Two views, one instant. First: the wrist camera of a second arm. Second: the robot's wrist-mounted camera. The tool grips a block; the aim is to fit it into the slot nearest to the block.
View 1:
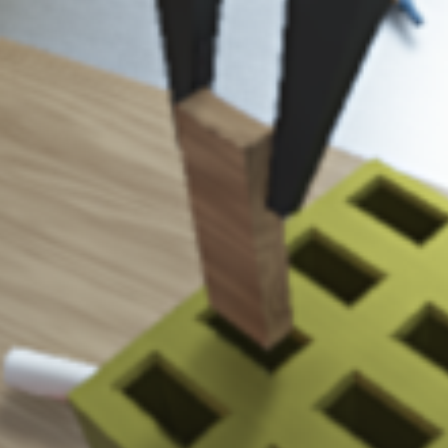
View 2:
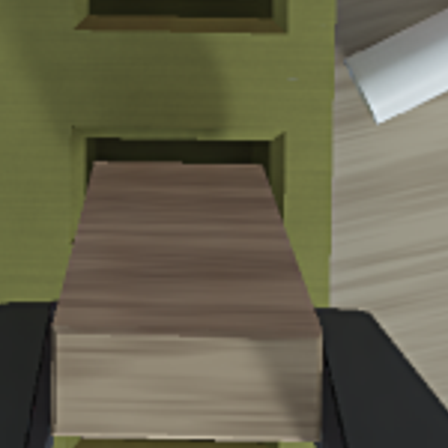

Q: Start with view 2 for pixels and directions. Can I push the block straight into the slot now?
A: Yes. It's lined up and straight, so slide it straight in.
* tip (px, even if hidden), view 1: (250, 316)
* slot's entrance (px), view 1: (252, 329)
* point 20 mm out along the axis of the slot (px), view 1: (245, 281)
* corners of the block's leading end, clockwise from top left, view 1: (211, 304), (233, 286), (291, 328), (268, 347)
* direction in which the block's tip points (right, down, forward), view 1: [-0.05, 0.65, 0.76]
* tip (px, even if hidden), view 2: (177, 196)
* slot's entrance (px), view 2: (177, 187)
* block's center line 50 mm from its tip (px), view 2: (183, 315)
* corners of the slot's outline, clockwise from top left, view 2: (84, 140), (271, 143), (269, 235), (83, 231)
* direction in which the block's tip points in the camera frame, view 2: [0.01, -0.01, 1.00]
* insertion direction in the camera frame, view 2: [0.01, -0.01, 1.00]
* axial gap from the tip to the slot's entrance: 5.6 mm
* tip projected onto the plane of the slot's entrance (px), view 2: (177, 187)
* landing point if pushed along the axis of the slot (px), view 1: (252, 329)
